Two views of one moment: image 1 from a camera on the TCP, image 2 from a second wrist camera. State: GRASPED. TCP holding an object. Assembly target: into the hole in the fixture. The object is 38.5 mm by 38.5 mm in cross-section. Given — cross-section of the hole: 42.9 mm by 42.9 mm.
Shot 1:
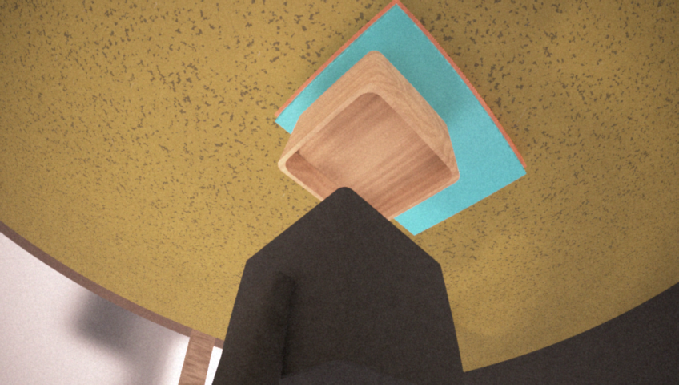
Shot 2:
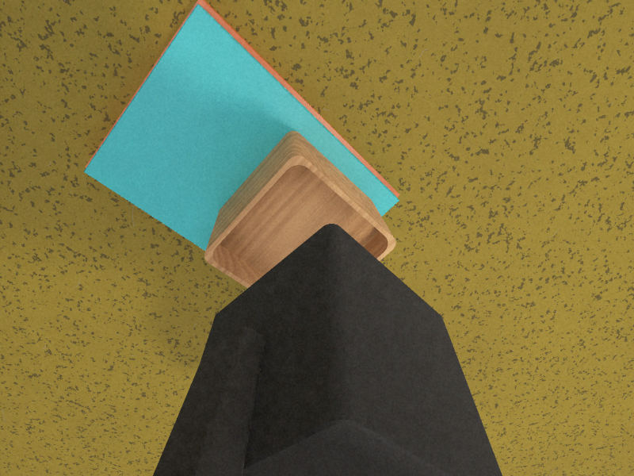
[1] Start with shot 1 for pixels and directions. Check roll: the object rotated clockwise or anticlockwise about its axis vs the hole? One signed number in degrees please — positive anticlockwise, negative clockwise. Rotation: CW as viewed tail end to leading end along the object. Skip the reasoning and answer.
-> -1.3
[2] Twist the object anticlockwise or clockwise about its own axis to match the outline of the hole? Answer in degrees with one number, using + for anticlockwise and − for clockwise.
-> 1.3
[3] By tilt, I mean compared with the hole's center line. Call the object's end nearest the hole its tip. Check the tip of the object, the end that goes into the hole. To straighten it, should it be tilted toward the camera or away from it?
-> Toward the camera
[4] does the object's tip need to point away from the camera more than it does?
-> no
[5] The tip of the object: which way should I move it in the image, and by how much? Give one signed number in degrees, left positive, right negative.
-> -5.6°
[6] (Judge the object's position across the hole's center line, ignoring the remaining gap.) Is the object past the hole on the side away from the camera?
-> Yes
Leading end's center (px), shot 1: [343, 266]
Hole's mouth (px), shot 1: [368, 170]
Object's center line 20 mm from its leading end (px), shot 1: [341, 334]
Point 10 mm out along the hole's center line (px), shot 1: [366, 191]
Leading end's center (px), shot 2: [328, 318]
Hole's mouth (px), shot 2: [302, 250]
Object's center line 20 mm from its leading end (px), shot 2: [330, 401]
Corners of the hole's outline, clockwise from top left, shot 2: [297, 158], [393, 243], [305, 320], [207, 257]
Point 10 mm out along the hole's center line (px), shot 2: [304, 267]
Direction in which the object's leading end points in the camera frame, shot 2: [0.00, -0.57, 0.82]
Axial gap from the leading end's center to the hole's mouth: 36.3 mm
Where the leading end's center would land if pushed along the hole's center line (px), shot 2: [313, 240]
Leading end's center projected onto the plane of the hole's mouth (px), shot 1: [356, 177]
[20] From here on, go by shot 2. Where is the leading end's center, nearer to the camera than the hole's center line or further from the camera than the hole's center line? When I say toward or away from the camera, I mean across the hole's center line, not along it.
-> Nearer
